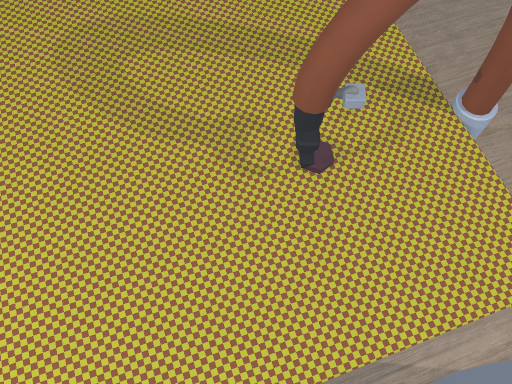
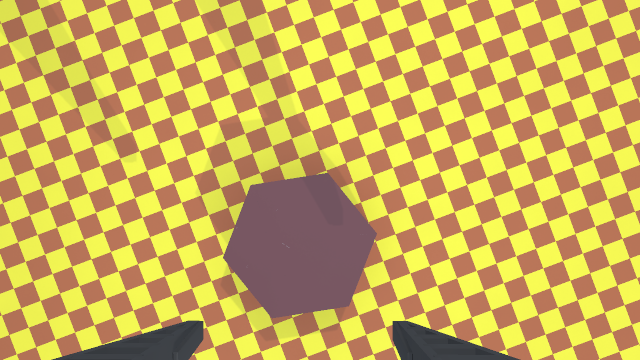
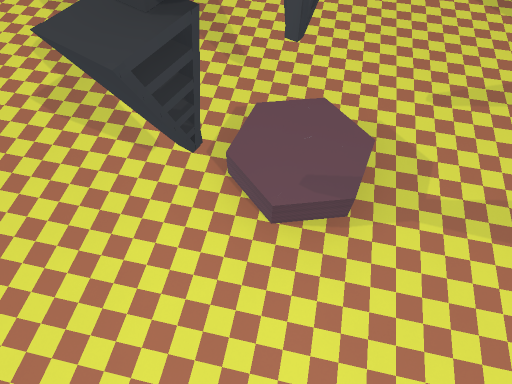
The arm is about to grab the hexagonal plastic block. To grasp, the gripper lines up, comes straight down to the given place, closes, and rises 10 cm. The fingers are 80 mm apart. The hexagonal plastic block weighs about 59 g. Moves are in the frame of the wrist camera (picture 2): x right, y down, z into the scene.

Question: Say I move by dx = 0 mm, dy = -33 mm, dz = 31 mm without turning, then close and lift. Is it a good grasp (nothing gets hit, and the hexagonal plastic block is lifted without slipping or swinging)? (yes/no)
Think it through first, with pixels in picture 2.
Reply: Open fingertips: (222, 241) and (380, 241)
Their height above the table: 11 mm
Way in: clear.
The fingers overlap it by 6 mm from their tips.
Width at the pads: 73 mm
Once gripped, the pads press on it about 20° from head-on.
Weight: about 59 g
Center of mass: (300, 242), 1 mm horizontally from the middle of where it's gripped
The pads can hold that.
Answer: yes

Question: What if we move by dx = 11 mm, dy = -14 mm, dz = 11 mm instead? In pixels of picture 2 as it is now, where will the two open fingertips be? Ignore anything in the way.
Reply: (235, 289) and (411, 289)

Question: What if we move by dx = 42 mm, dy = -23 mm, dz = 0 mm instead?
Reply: (302, 274) and (490, 275)
